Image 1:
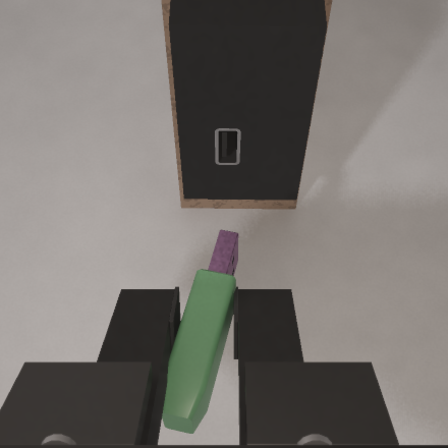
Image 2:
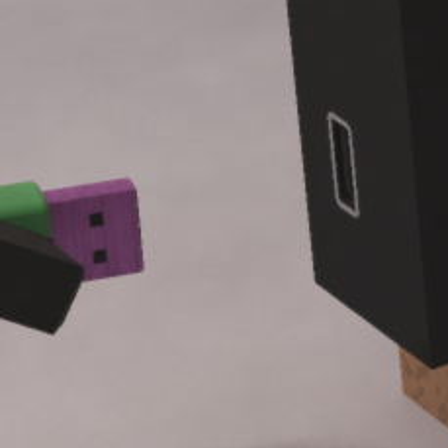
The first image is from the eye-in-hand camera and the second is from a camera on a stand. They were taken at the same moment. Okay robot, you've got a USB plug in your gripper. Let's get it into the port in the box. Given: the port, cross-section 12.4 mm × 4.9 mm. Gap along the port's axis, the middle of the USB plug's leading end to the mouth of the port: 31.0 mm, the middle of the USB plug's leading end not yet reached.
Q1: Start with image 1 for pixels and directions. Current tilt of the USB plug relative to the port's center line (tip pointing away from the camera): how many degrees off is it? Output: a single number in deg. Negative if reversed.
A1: +2
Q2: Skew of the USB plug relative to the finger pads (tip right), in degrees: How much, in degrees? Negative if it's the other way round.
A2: +13
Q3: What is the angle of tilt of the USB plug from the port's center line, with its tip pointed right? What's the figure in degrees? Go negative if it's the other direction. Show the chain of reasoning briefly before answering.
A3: Tip at [229, 245]
30 mm back along its center line: [197, 356]
If it were straight, that would be at [228, 361]
The difference has a component of 31.6 px left
At about 4.58 px/mm, that's 31.6 / 4.58 = 6.9 mm
Its tail end leans asin(6.9 / 30) = 13° that way, so its tip points right
=> +13
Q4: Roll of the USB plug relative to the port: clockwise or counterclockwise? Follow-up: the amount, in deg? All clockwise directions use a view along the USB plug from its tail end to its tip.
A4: Counterclockwise, 1 degree
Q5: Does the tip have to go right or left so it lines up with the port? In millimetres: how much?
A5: Left, 0.6 mm
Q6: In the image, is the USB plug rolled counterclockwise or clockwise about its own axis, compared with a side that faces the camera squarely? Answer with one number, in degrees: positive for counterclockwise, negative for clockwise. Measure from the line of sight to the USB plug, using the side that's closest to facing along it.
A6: +9
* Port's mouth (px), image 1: [227, 147]
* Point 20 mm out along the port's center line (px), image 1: [227, 209]
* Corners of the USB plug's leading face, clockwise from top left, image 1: [219, 228], [238, 232], [238, 260], [220, 257]
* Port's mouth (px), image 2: [343, 164]
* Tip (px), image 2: [137, 224]
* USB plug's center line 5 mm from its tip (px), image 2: [99, 230]
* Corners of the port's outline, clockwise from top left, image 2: [331, 116], [348, 128], [356, 212], [339, 200]
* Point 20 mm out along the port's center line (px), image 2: [210, 205]
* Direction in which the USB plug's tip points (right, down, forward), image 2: [0.93, -0.16, 0.33]
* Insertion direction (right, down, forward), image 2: [0.82, -0.27, 0.51]
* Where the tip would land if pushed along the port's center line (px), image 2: [345, 161]
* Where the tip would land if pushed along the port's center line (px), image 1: [229, 145]
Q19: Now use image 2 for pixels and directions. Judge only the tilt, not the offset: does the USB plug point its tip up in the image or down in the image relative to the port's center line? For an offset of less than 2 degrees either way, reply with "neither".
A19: Down
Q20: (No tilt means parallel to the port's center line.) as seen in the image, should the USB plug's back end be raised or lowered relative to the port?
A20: it should be lowered.
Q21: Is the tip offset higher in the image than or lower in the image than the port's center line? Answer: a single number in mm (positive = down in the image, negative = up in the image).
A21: -0.4
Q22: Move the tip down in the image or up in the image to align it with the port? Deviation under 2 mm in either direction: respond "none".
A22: none
